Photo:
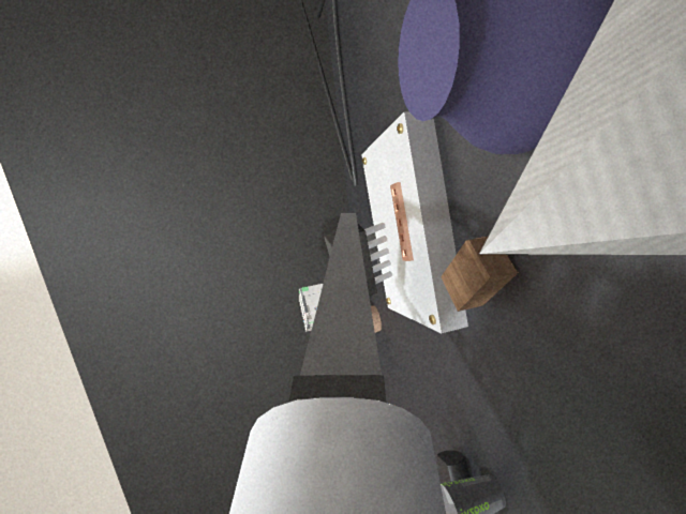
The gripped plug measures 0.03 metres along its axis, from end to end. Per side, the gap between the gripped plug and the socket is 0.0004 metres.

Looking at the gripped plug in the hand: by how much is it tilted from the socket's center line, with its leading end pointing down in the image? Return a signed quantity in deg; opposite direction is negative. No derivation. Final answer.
-12
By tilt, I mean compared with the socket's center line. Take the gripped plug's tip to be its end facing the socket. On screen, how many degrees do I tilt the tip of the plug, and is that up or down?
12°, down
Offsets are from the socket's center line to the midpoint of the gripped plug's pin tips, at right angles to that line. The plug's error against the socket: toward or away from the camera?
Away
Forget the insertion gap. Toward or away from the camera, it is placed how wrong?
Too far away from the camera
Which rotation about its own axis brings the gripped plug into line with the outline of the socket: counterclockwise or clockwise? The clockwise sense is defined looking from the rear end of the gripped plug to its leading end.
counterclockwise
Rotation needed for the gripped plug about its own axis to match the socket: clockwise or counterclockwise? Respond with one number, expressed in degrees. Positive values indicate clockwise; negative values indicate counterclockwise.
-31
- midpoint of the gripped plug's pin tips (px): (388, 250)
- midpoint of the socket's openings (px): (399, 222)
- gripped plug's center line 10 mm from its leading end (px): (371, 257)
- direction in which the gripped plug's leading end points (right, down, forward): [0.90, -0.38, 0.21]
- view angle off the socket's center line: 67°
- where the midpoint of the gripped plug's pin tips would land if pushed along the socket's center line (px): (400, 248)
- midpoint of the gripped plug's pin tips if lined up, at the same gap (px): (386, 224)
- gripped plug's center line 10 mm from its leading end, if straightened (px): (370, 253)
